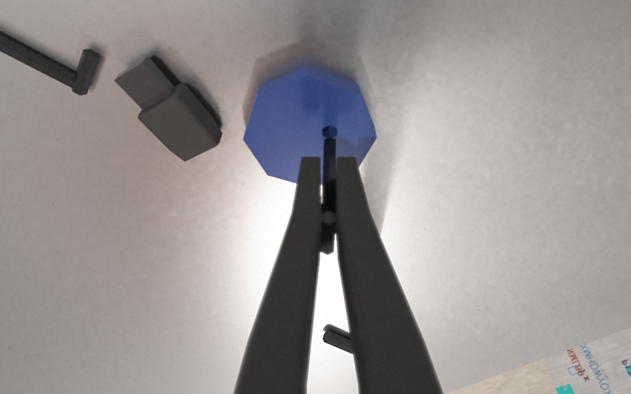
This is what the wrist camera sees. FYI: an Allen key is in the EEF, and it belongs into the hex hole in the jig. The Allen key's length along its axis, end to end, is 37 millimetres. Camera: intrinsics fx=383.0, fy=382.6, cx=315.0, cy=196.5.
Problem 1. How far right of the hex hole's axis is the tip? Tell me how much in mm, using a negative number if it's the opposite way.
-0.1

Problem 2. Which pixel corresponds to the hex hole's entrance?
(329,132)

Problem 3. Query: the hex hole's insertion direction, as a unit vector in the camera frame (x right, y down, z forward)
[0.00, -0.69, 0.72]

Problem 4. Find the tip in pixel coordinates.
(329,142)

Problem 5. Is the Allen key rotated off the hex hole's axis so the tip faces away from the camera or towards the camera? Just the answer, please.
towards

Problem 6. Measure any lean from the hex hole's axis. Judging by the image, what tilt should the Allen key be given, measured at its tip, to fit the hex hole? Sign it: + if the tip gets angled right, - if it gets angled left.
-2°

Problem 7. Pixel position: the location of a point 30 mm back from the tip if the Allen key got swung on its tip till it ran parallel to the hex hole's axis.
(332,205)

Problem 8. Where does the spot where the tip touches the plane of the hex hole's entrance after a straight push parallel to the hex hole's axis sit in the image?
(329,141)

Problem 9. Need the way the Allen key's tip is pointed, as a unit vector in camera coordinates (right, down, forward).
[0.04, -0.73, 0.68]

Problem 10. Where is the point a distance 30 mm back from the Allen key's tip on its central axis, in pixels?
(328,209)

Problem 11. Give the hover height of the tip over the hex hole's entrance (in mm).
0.3 mm

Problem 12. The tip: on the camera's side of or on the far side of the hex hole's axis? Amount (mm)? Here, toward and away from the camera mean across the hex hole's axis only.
far side, 3.6 mm

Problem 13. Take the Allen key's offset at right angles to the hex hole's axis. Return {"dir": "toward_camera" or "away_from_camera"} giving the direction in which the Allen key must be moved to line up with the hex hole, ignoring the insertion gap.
{"dir": "toward_camera"}

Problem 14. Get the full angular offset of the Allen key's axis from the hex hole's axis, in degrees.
4°
